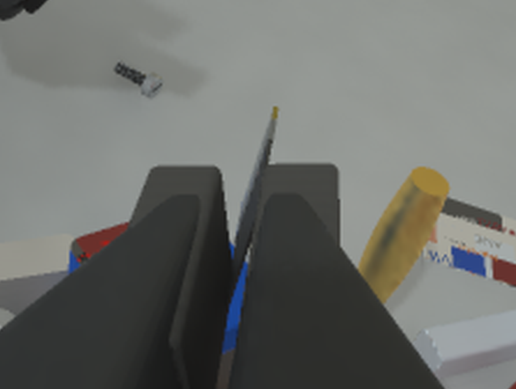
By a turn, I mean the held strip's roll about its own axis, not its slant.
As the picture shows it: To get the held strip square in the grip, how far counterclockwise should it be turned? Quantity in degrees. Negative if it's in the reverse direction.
19.7
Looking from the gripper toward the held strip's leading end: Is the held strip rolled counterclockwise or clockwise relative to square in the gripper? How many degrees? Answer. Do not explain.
19.7° clockwise
